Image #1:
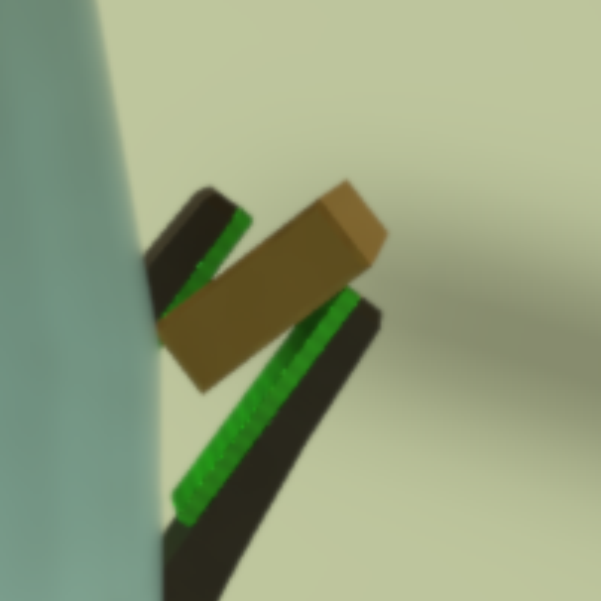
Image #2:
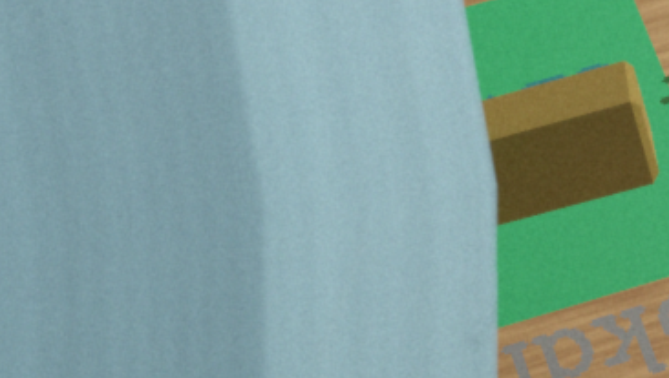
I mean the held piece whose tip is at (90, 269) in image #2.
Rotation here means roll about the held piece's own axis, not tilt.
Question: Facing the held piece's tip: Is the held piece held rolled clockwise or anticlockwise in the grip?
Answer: clockwise

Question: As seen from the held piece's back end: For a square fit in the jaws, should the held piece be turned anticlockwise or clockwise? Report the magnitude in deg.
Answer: 15° clockwise

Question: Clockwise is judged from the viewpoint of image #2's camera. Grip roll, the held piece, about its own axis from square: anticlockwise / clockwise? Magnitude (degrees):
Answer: 15° anticlockwise

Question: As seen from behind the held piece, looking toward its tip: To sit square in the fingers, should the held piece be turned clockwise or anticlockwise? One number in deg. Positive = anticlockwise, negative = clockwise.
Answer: -15
